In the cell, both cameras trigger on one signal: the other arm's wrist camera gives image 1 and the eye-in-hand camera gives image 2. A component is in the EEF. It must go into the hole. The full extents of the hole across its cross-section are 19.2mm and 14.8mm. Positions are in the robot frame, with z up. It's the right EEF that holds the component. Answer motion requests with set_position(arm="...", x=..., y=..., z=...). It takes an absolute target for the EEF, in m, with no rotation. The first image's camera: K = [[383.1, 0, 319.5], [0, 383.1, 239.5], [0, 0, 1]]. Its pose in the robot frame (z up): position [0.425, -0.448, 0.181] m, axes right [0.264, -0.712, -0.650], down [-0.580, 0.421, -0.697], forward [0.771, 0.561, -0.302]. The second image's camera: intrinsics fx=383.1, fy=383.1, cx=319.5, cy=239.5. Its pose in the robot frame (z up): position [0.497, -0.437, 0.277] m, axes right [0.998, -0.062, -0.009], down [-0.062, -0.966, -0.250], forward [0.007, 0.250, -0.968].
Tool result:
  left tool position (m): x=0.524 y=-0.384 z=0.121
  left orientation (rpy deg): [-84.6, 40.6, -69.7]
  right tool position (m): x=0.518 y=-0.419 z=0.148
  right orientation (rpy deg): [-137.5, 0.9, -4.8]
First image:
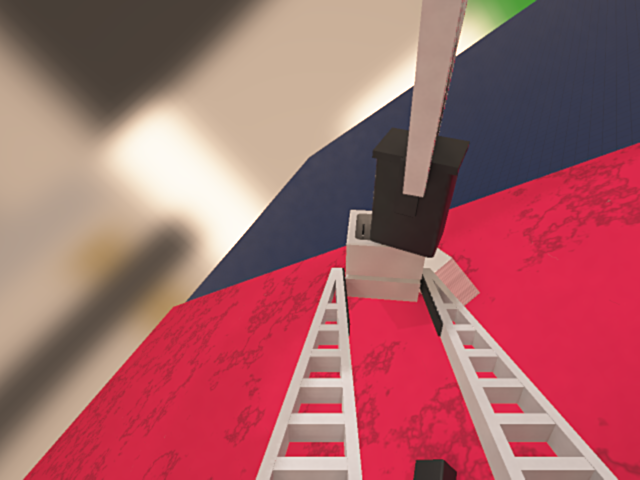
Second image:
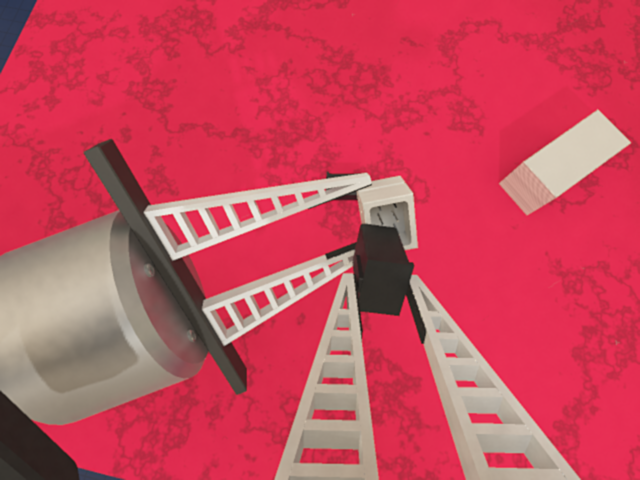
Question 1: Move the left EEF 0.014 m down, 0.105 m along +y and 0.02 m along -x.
set_position(arm="left", x=0.504, y=-0.279, z=0.107)
